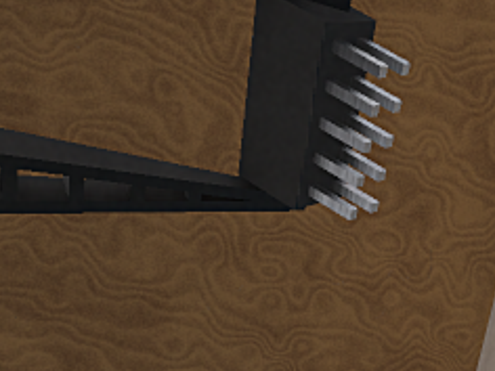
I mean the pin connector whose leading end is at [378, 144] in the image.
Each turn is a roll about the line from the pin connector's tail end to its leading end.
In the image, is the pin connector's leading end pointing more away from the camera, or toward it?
toward
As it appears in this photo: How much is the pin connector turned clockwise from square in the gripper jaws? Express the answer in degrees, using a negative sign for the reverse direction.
-5
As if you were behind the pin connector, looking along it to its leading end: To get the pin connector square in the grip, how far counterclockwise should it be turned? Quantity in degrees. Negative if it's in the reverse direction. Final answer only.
5
